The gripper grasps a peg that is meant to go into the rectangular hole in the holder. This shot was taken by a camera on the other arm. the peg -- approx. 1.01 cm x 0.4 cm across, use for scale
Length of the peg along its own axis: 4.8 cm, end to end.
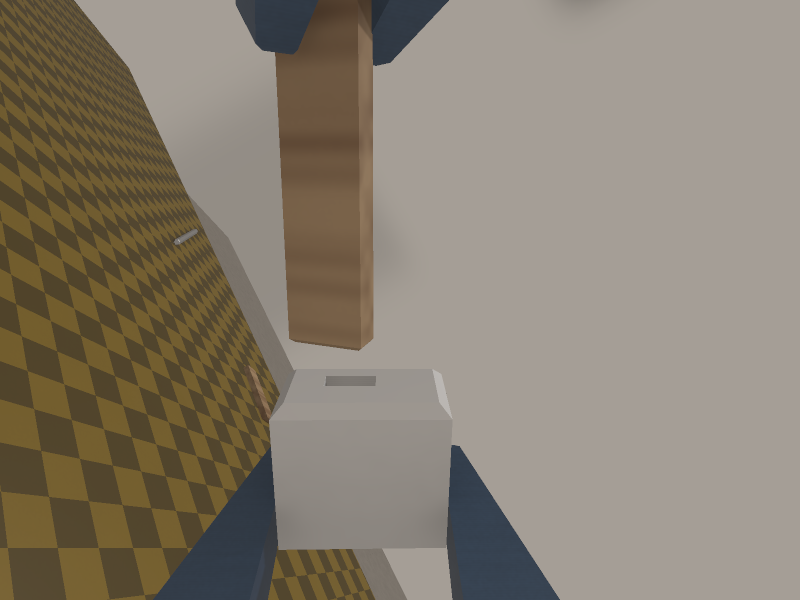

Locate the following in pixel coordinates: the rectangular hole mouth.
(350, 380)

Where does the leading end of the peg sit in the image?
(331, 342)

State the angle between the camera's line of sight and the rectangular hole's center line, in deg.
64

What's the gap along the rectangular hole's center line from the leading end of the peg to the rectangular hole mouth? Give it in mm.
23.7 mm

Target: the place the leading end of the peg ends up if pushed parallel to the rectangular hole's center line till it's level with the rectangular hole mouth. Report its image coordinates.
(336, 495)

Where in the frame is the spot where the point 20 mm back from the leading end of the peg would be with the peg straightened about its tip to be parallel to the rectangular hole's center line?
(326, 185)

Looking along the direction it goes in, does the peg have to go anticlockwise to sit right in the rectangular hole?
Yes

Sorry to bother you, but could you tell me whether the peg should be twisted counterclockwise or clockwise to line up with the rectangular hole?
Counterclockwise

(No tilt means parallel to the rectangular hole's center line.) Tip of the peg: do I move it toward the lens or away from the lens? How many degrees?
Away from the lens, 2°

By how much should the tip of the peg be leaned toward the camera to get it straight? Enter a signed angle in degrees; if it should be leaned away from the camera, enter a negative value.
-2°

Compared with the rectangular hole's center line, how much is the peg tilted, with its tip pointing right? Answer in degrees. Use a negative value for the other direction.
0

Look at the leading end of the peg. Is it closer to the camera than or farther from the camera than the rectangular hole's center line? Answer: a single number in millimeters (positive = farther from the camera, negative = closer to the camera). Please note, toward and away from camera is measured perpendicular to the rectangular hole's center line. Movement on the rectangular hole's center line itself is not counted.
-36.3

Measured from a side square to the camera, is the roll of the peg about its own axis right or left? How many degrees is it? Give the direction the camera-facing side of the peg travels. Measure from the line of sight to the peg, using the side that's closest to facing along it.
27° left
